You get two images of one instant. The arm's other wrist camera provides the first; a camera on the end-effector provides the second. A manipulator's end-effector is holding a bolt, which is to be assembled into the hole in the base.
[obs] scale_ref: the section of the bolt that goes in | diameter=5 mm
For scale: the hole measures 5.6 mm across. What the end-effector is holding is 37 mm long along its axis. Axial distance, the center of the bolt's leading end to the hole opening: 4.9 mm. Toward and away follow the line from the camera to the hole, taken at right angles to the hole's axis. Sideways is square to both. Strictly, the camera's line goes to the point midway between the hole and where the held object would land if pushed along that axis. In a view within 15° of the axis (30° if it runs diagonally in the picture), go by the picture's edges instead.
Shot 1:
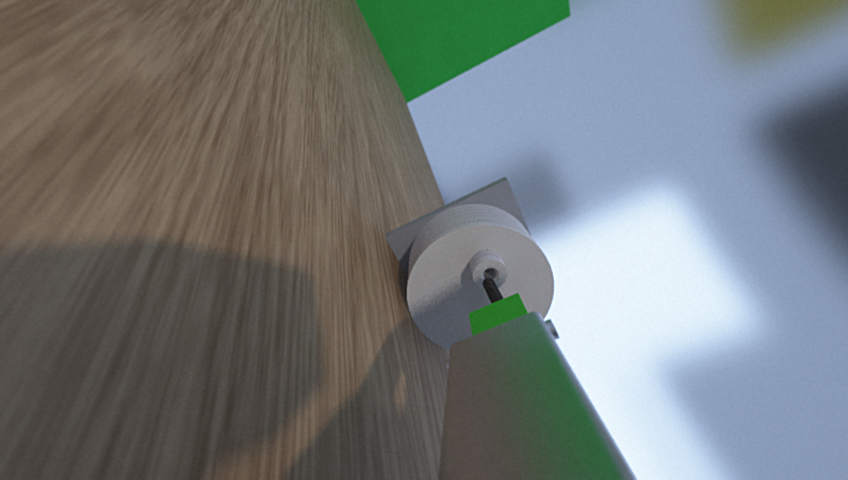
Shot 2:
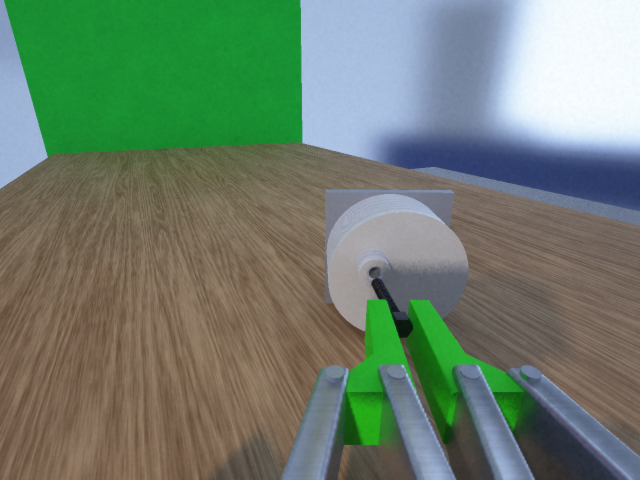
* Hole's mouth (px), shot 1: [490, 275]
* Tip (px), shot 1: [487, 282]
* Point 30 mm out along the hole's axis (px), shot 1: [504, 314]
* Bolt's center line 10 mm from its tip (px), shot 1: [494, 295]
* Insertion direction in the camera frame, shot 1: [0.00, -0.37, 0.93]
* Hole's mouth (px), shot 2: [375, 273]
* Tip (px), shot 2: [376, 282]
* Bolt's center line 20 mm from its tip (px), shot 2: [388, 304]
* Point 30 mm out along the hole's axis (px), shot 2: [387, 311]
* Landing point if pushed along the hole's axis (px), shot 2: [374, 277]
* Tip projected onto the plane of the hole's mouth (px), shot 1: [486, 276]
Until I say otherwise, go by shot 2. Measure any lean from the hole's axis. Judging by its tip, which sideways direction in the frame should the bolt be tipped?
Right
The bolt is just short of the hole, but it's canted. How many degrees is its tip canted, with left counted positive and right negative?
+5°
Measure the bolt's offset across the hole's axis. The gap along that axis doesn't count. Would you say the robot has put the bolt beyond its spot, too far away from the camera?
Yes
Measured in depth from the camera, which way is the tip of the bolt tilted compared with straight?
Away from the camera
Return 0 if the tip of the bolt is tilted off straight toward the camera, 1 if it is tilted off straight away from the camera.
1
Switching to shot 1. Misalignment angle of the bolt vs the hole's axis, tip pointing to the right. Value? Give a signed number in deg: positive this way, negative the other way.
-4
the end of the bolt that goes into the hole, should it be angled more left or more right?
right
